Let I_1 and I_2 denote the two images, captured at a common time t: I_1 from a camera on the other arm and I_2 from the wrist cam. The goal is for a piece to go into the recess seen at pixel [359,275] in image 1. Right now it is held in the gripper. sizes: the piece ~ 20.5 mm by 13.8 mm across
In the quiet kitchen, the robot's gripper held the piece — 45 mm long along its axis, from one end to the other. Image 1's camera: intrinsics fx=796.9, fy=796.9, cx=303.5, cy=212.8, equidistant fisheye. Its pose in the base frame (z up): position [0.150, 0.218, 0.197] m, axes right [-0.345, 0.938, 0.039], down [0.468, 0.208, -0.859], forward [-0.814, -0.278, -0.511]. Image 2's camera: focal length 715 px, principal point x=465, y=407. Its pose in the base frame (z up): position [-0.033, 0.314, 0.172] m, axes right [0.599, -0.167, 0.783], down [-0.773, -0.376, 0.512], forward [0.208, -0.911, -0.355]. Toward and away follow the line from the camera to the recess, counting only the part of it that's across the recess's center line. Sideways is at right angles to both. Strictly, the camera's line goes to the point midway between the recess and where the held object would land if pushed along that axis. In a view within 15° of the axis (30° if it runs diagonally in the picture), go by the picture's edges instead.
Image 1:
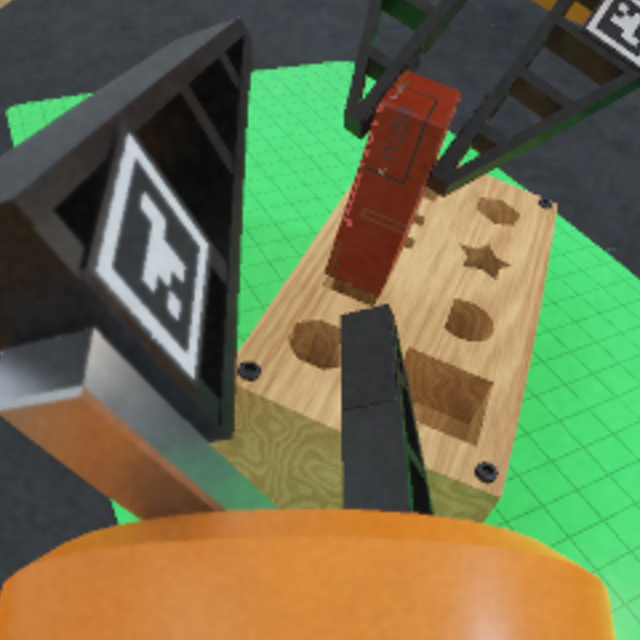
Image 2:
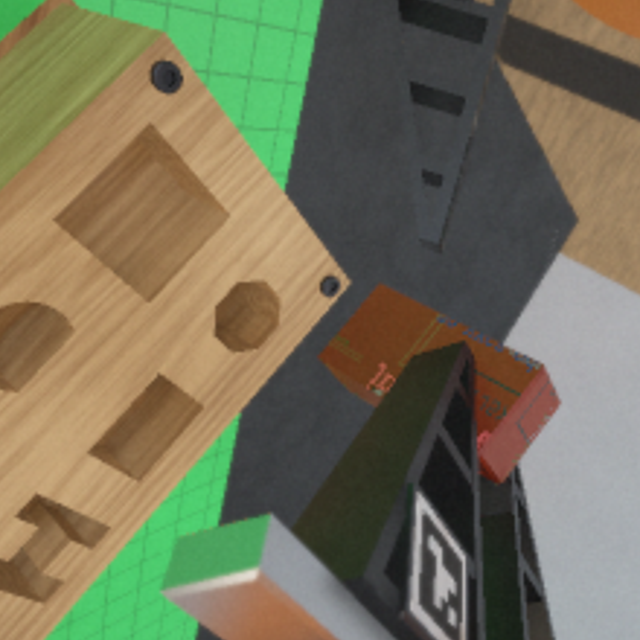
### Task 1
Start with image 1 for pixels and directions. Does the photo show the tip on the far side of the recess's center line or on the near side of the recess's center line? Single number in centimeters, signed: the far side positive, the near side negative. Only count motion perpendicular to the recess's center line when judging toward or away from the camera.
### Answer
-4.44
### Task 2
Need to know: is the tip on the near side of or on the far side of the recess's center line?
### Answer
Near side
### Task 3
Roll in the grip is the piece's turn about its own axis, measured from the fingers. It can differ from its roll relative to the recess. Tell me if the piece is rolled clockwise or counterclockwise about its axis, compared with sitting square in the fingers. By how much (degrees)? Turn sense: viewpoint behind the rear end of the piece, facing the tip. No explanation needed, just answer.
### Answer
8° counterclockwise
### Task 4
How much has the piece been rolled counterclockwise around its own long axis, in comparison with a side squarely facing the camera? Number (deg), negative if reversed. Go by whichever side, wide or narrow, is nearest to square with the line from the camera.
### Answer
-5
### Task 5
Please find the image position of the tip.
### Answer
x=363, y=263
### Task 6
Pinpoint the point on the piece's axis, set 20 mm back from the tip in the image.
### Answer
x=388, y=195
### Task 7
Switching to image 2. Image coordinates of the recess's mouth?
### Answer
x=149, y=428
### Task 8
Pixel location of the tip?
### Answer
x=361, y=336
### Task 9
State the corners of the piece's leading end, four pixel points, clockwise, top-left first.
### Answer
x=376, y=286, x=400, y=319, x=346, y=384, x=318, y=354
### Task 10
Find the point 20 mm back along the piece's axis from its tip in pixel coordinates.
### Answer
x=426, y=373
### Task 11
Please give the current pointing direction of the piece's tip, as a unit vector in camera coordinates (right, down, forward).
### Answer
[-0.73, -0.42, 0.53]
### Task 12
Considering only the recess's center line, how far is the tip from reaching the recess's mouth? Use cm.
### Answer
3.69 cm
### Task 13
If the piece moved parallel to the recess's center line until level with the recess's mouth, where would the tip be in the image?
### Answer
x=262, y=280
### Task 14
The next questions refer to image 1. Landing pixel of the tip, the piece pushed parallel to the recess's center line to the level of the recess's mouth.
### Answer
x=325, y=369
